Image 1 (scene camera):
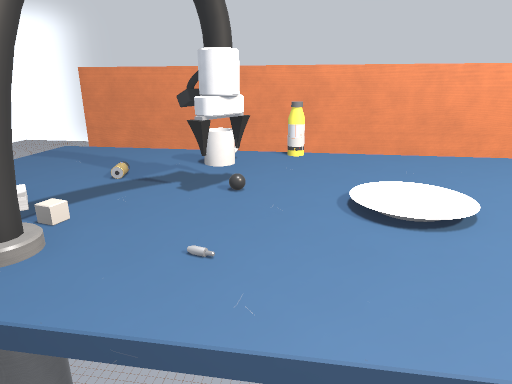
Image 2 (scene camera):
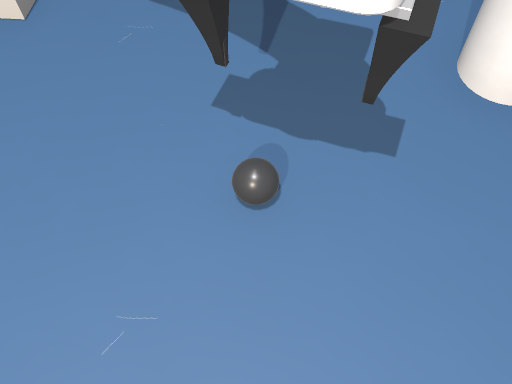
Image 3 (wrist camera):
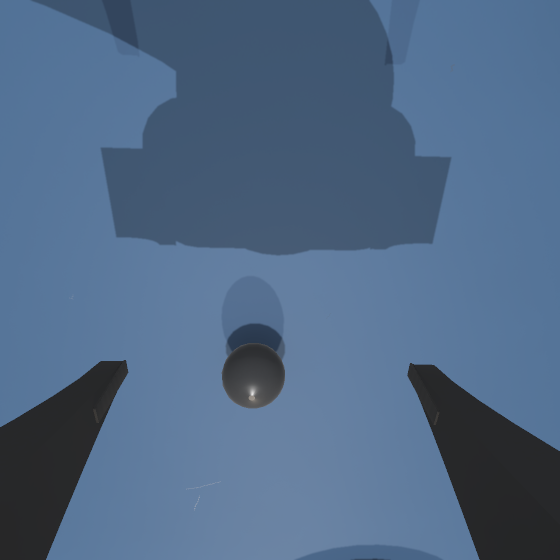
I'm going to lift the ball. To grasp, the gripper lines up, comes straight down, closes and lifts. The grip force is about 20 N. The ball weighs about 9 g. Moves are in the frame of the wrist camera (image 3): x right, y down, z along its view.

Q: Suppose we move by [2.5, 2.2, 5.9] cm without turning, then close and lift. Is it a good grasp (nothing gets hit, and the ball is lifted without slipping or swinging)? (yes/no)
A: no
